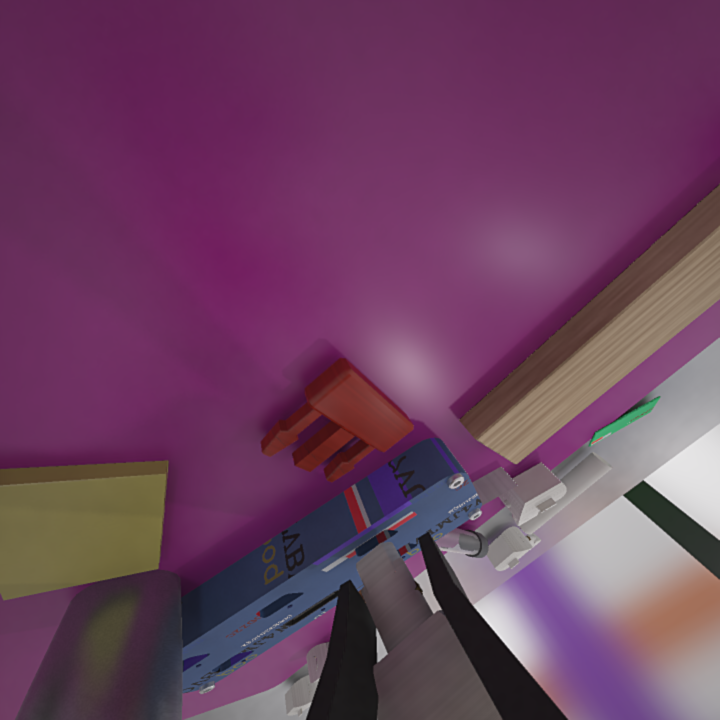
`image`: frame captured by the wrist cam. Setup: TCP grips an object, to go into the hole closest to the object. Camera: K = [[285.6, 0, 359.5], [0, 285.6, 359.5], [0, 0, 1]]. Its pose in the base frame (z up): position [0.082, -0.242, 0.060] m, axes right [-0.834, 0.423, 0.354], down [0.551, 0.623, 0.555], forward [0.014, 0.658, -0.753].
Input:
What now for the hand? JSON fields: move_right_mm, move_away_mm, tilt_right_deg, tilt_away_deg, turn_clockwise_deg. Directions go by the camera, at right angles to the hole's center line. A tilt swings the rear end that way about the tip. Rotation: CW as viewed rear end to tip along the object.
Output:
{"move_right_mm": 2.7, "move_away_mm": -0.9, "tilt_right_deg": -7, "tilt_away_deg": -2, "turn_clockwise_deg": 0}

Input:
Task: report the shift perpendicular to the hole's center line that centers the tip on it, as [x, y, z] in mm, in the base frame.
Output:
[-2.8, -0.1, 0.0]

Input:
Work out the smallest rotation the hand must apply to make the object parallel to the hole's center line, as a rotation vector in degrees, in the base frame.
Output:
[4, 6, 0]

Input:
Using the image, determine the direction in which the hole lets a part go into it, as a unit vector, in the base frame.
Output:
[0.00, 0.00, -1.00]

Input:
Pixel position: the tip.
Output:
(371, 554)

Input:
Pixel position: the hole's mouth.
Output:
(374, 542)

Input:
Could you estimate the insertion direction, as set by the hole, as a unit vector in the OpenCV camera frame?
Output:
[-0.35, -0.56, 0.75]

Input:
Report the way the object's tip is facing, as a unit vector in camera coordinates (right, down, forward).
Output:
[-0.47, -0.53, 0.70]

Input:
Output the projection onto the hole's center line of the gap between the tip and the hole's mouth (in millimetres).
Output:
3.1 mm

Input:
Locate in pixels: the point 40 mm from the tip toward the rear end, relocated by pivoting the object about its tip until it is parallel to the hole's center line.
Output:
(426, 706)

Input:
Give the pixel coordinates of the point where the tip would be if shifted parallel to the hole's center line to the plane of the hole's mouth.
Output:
(368, 546)
